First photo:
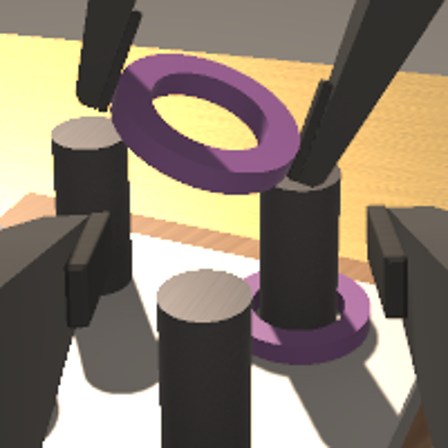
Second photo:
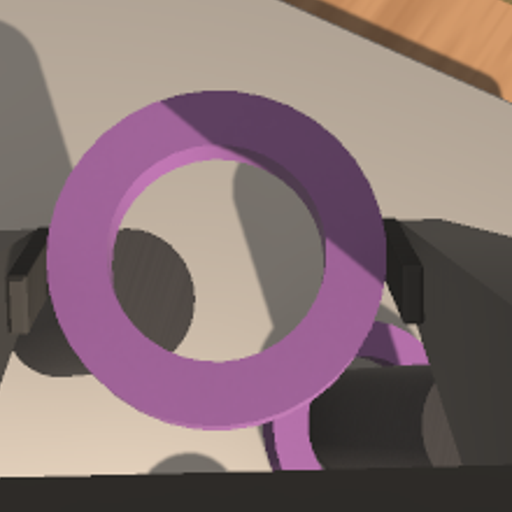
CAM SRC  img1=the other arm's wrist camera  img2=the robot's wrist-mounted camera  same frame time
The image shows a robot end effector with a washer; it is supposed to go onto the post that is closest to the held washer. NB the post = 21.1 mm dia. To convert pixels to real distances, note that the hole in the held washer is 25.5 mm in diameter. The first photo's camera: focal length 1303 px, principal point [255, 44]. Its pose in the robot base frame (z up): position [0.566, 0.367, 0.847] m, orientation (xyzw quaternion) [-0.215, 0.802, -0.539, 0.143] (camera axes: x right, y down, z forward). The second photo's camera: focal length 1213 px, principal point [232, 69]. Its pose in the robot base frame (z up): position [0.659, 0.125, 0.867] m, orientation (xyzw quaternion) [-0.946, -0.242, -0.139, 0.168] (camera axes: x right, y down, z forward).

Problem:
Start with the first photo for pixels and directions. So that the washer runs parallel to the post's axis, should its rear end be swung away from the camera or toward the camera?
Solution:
away
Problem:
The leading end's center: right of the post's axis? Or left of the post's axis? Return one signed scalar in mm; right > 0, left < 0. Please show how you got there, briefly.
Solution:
Leading end at [201, 132], post at [204, 294]
Gap along the axis ≈ 40.1 mm
Pushed straight on, it lands at [203, 298]
Its miss has a component of 1.0 px left
Scale that way ≈ 4.57 px/mm
Offset = 1.0 / 4.57 = 0.2 mm
=> -0.2
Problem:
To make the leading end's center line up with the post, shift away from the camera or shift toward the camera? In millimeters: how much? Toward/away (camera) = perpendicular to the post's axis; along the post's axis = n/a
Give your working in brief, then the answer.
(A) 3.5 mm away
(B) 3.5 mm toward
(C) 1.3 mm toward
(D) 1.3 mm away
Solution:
The first photo: leading end at [201, 132], post at [204, 294]
The second photo: leading end at [217, 260], post at [128, 298]
Let g be the gap along the axis, d the offset away from the first photo's camera, and s the offset to the right in the first photo
s ≈ -0.2 mm
In the first photo it looks 32.9 mm out along the axis: 0.84 g + 0.55 d = 32.9
In the second photo it looks -1.2 mm across the axis (down is positive): 0.98 d - 0.19 s = -1.2
Solving: g = 40.0 mm, d = -1.3 mm
=> D
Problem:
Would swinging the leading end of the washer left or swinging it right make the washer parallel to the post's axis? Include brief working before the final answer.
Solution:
Leading end at [201, 132]
10 mm back along its center line: [217, 94]
If it were straight, that would be at [200, 88]
The difference has a component of 16.7 px right
At about 4.92 px/mm, that's 16.7 / 4.92 = 3.4 mm
Its rear end leans asin(3.4 / 10) = 20° that way, so its leading end points left
=> right
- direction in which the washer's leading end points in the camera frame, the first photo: [-0.35, 0.81, 0.47]
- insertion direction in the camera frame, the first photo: [0.00, 0.93, 0.38]
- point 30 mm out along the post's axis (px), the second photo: [190, 279]
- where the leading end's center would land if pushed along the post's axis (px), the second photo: [129, 289]
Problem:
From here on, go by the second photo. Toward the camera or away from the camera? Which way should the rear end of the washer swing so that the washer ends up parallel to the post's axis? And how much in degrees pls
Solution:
away, 18°
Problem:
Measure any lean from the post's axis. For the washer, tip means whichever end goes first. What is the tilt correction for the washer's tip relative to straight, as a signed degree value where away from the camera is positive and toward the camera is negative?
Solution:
-18°
